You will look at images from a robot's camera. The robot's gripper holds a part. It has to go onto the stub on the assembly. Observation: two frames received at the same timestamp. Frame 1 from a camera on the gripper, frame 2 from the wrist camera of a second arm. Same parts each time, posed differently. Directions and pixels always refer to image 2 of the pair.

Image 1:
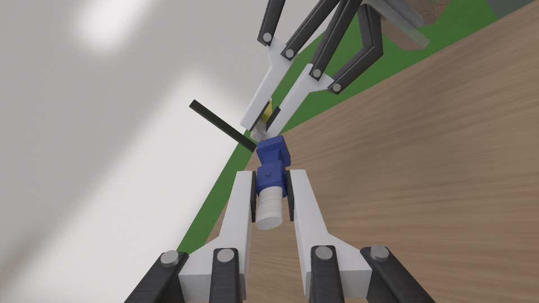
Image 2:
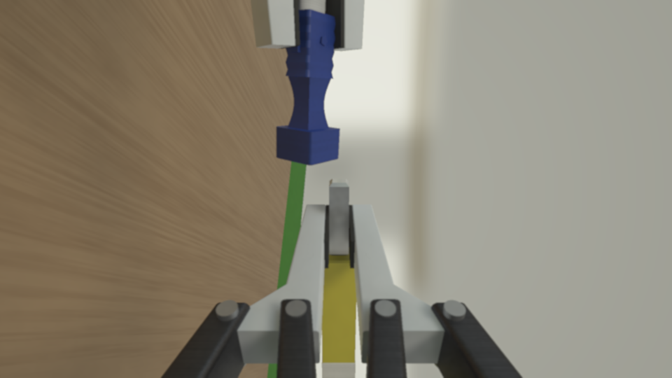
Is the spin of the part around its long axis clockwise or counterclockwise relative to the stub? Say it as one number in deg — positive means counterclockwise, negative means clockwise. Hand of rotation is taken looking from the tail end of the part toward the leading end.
-36
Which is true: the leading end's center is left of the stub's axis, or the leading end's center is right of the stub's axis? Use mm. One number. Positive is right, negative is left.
-10.3
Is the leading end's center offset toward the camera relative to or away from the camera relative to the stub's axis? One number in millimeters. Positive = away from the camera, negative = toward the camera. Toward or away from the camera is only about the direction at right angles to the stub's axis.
-1.0
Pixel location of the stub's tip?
(339, 180)
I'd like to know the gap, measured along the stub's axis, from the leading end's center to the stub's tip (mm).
8.0 mm

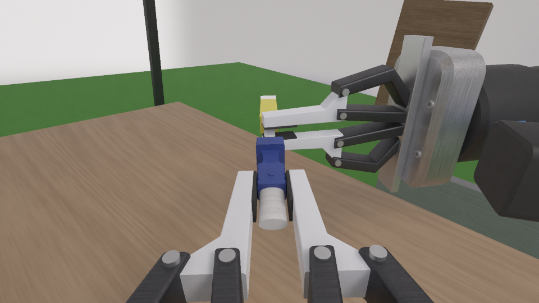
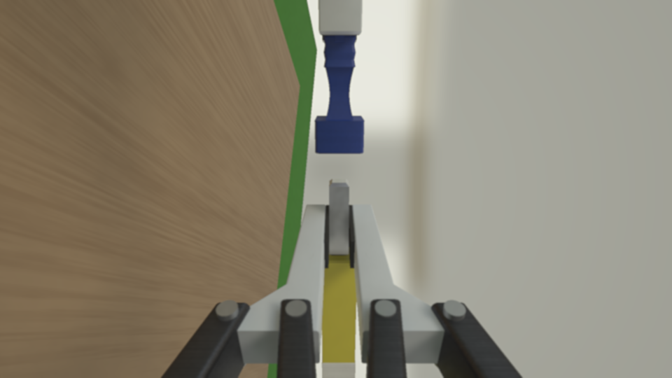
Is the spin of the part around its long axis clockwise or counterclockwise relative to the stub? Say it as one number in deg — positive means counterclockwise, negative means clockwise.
0
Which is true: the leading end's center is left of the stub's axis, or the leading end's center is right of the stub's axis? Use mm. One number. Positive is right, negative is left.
0.0
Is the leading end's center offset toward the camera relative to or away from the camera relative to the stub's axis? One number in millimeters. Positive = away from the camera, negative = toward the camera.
0.0
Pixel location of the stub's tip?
(339, 180)
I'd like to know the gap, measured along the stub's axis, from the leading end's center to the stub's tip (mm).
10.8 mm

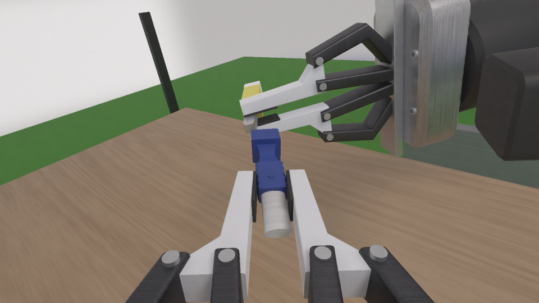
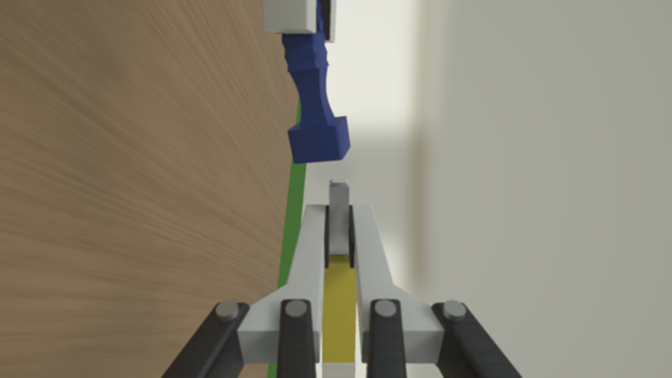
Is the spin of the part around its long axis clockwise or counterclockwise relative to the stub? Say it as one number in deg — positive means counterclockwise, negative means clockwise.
-12
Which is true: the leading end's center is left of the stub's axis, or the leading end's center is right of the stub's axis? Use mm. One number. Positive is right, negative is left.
-5.0
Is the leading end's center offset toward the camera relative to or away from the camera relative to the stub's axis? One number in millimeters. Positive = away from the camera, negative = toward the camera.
-7.5
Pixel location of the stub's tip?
(339, 180)
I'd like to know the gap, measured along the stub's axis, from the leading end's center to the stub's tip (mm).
10.5 mm

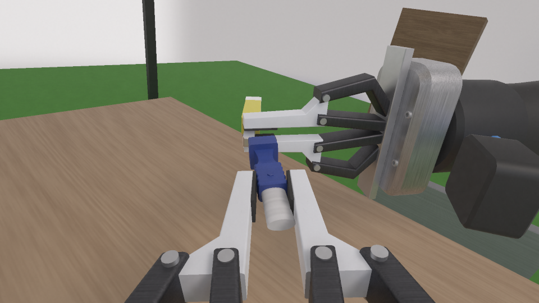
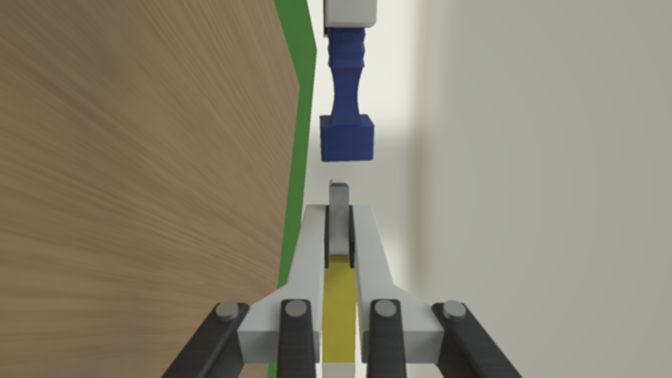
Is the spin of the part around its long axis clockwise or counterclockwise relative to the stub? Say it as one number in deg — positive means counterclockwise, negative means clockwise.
3
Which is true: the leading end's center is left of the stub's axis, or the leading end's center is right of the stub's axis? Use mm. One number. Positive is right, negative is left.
2.0
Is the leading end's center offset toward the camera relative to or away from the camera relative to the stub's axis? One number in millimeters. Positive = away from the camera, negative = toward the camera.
-8.2
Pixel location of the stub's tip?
(339, 180)
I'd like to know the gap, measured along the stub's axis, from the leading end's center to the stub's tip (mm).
11.3 mm

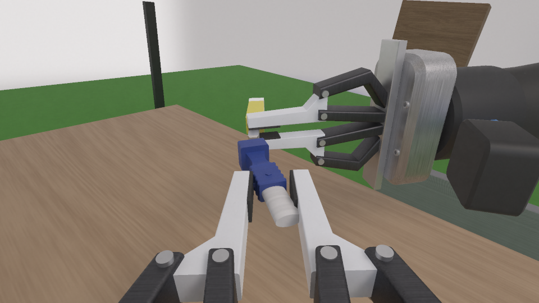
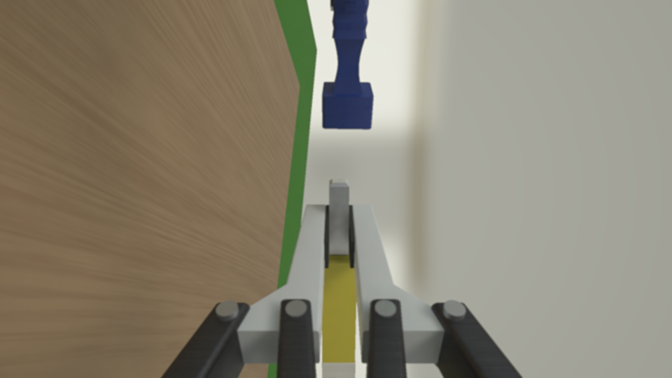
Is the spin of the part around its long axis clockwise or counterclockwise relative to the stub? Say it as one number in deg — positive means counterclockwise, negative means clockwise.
0
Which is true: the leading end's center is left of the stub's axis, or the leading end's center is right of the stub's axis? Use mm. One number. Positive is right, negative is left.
2.3
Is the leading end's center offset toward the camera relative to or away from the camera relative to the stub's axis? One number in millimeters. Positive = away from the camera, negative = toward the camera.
0.2
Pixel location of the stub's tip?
(339, 180)
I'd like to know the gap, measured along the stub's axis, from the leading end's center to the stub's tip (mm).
20.1 mm

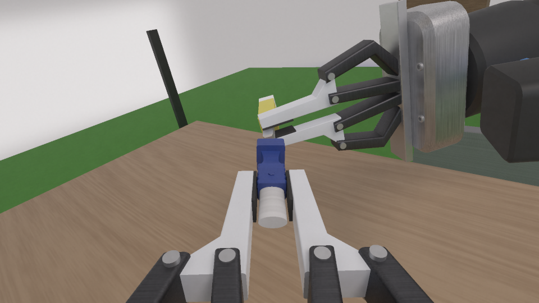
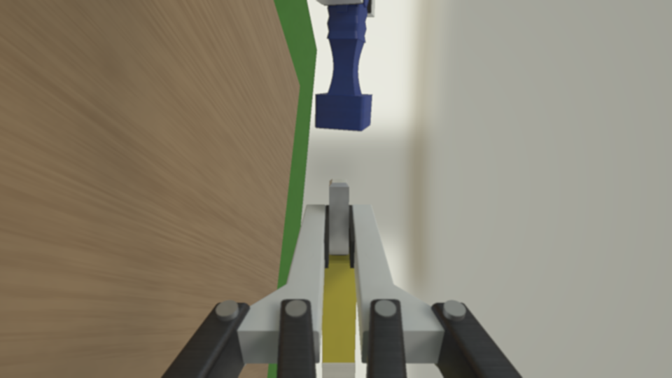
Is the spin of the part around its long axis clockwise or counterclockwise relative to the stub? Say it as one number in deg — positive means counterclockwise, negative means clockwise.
-16
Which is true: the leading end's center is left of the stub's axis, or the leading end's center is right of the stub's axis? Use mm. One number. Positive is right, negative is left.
1.4
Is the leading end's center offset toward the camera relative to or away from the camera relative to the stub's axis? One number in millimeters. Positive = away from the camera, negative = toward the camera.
-0.8
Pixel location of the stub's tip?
(339, 180)
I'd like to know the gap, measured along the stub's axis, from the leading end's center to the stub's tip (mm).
18.2 mm
